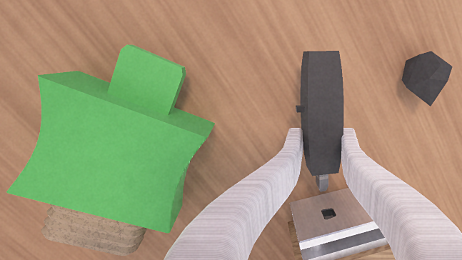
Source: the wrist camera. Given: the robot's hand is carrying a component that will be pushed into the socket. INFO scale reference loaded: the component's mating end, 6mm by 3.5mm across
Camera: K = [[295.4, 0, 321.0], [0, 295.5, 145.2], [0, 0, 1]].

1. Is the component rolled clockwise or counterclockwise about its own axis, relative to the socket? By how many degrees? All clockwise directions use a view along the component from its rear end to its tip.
Counterclockwise, 2°
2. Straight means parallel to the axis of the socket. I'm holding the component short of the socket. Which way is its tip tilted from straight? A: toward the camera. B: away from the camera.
A
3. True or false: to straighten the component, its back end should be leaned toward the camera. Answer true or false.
true
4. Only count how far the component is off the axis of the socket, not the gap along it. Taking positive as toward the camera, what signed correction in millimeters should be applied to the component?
+1 mm
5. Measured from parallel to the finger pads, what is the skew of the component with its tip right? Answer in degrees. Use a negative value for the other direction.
1
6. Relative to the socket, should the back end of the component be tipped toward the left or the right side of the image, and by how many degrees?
Toward the left side, 8 degrees
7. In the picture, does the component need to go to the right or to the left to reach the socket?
It needs to go to the right.
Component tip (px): (322, 189)
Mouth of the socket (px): (328, 213)
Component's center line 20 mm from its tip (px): (321, 134)
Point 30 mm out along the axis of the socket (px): (315, 136)
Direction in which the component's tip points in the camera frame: [0.01, 0.96, 0.29]
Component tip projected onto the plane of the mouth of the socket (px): (326, 212)
